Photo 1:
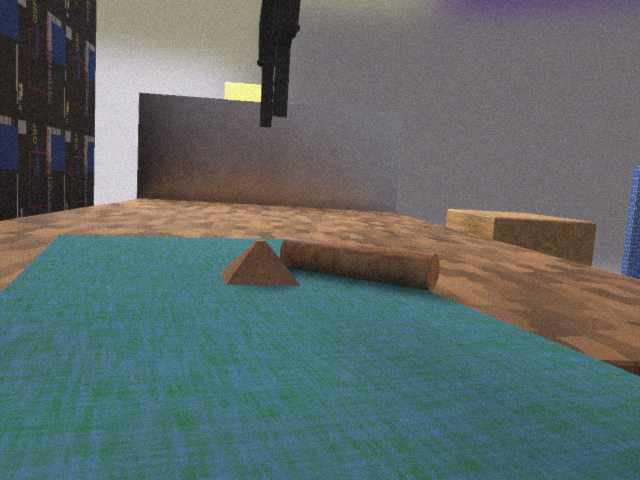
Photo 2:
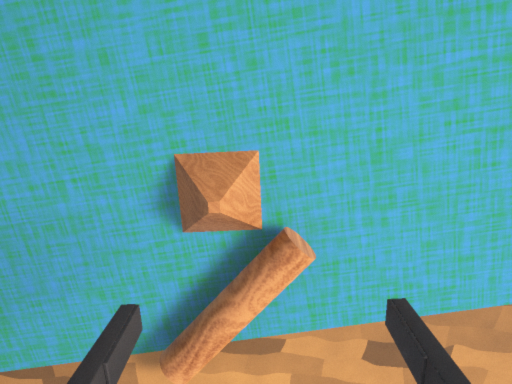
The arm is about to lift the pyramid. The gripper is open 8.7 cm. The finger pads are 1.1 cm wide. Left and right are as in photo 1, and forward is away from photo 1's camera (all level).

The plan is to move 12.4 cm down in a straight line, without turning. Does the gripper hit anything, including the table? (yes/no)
yes
